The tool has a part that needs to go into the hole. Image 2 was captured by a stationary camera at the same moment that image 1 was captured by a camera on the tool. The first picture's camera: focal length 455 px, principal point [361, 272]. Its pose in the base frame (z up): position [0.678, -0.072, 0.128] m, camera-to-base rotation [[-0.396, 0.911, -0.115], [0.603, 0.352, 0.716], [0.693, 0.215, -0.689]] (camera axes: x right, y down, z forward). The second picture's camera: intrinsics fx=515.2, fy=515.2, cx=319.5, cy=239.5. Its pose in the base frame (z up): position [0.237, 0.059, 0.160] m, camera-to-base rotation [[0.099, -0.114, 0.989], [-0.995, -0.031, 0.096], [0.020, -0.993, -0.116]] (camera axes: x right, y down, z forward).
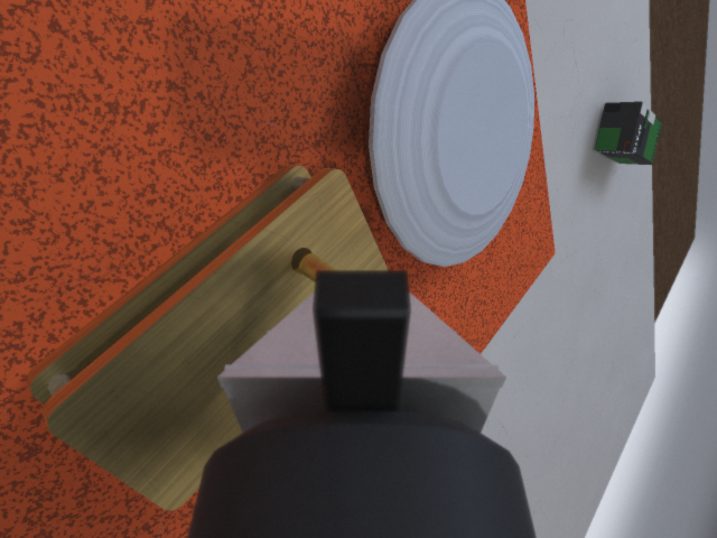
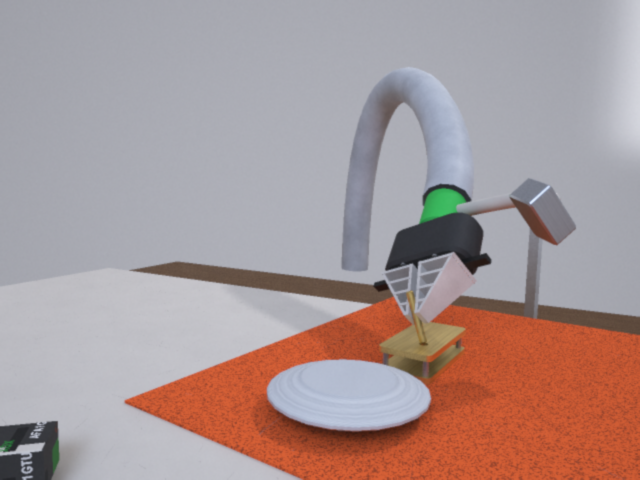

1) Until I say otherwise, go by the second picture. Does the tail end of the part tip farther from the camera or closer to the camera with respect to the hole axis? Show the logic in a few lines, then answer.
If it were straight, the part would be seen about 73° from end-on
It's seen about 82° from end-on
Its tail end leans 82 - 73 = 9° farther from the camera, so its leading end points closer to the camera
Final answer: farther
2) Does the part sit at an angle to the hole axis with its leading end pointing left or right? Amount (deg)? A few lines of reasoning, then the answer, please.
Leading end at [423, 343]
30 mm back along its center line: [414, 308]
If it were straight, that would be at [425, 308]
The difference has a component of 11.3 px left
At about 1.21 px/mm, that's 11.3 / 1.21 = 9.3 mm
Its tail end leans asin(9.3 / 30) = 18° that way, so its leading end points right
Final answer: right, 18°
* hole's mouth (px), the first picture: [302, 260]
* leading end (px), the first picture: [304, 261]
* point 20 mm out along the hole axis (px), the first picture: [348, 276]
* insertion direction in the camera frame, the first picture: [-0.69, -0.21, 0.69]
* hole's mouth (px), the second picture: [423, 344]
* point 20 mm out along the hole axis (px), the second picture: [424, 321]
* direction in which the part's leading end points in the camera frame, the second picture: [0.25, 0.96, -0.11]
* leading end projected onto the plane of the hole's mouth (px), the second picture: [423, 344]
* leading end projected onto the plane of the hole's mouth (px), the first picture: [302, 260]
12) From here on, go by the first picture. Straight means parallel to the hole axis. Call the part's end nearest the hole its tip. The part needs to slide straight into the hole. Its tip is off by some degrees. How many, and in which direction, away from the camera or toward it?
16 degrees, toward the camera.
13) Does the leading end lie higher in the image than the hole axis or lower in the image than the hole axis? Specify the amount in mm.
0.0 mm
